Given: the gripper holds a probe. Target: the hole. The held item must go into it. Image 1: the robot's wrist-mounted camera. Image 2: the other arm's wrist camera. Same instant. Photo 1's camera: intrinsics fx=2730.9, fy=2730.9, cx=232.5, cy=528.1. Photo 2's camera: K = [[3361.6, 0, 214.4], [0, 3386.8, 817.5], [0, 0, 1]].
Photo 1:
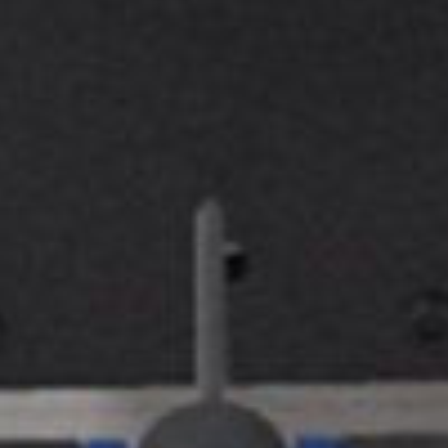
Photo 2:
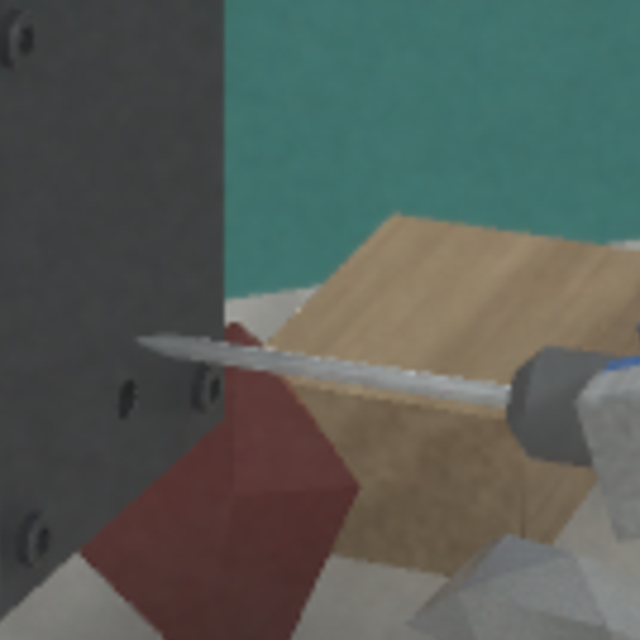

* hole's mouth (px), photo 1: [223, 264]
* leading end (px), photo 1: [210, 197]
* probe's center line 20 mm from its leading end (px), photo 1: [211, 338]
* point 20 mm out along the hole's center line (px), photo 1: [203, 409]
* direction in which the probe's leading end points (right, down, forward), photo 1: [-0.01, -0.55, 0.84]
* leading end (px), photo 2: [136, 340]
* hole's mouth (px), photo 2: [127, 399]
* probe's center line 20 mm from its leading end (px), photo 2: [359, 374]
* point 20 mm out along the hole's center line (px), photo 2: [341, 441]
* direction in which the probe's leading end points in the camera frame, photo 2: [-0.93, -0.18, 0.31]
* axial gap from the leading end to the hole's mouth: 1.1 mm
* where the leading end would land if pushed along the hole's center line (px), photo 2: [124, 337]
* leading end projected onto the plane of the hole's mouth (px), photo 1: [211, 190]
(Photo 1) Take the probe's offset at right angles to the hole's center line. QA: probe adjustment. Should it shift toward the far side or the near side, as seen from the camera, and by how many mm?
Far side, 5.7 mm
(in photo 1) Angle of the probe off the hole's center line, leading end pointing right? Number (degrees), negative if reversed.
-4
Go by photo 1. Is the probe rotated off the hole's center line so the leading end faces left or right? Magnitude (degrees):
4° left
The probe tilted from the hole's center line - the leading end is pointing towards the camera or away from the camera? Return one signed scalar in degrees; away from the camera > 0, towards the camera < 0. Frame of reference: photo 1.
1
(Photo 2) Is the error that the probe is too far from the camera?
No
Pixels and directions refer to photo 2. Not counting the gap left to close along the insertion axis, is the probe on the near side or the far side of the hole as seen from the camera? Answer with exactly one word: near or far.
near
